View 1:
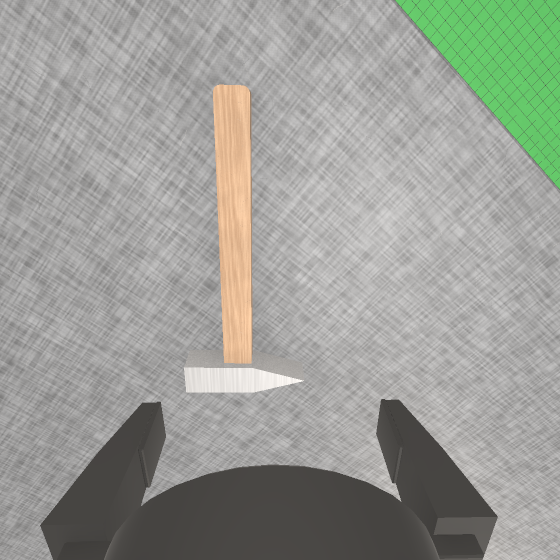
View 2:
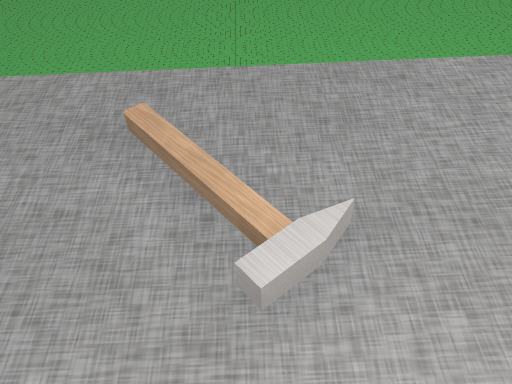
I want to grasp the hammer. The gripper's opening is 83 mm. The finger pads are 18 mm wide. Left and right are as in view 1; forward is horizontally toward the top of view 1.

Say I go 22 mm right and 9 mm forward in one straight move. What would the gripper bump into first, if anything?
Nothing
